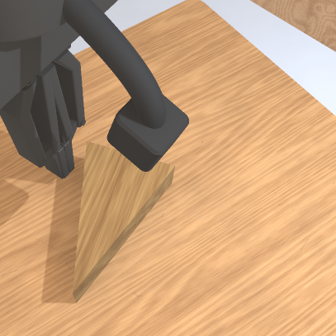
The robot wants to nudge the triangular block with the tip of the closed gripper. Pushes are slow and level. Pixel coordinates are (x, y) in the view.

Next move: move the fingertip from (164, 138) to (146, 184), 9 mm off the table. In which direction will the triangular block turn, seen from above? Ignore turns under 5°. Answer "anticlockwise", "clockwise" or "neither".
clockwise

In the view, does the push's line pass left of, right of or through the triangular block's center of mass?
Right of it

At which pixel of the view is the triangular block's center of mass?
(113, 203)

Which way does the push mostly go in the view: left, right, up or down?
down
